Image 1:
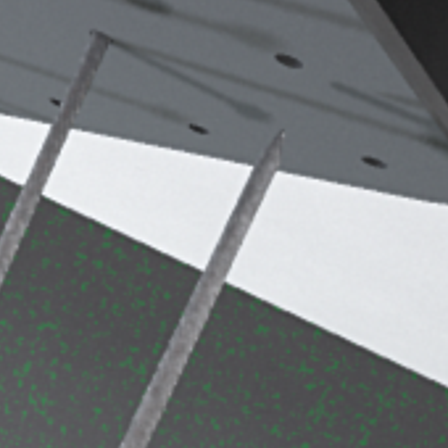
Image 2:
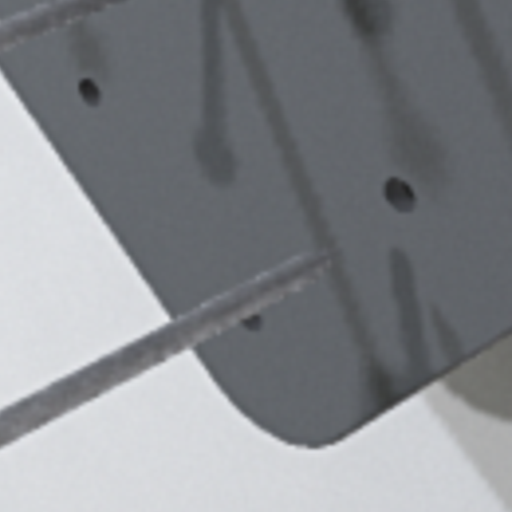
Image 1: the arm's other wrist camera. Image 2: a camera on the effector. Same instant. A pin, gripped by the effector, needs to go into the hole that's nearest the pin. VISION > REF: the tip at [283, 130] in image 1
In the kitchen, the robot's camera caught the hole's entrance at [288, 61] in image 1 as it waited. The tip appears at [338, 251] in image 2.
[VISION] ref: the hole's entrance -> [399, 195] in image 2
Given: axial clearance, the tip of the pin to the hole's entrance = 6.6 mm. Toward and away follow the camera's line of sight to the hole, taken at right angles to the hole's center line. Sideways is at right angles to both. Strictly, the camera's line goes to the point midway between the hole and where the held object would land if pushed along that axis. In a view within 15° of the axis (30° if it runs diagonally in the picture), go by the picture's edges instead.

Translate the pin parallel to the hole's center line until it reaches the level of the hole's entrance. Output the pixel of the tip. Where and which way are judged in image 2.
[397, 220]
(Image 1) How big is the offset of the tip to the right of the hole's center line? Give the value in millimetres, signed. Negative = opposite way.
2.2
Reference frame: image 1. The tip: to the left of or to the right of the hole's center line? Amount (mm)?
right, 2.2 mm
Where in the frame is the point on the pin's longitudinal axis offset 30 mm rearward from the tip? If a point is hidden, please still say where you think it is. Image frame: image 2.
[58, 398]
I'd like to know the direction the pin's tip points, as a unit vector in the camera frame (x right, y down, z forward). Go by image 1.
[0.45, -0.87, 0.18]
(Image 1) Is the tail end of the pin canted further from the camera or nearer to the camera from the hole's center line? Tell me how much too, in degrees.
nearer, 4°
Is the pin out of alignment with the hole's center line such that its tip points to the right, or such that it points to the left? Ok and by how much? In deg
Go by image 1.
right, 2°
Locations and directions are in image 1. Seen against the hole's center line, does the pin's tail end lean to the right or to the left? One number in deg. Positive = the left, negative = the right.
2
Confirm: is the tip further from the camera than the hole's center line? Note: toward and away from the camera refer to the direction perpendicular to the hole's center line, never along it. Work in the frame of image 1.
yes
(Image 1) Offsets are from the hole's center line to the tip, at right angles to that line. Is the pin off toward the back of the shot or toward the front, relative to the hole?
Toward the back
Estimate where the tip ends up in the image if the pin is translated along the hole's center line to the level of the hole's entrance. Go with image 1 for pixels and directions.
[308, 72]
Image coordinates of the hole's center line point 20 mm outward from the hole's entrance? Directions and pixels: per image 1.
[212, 240]
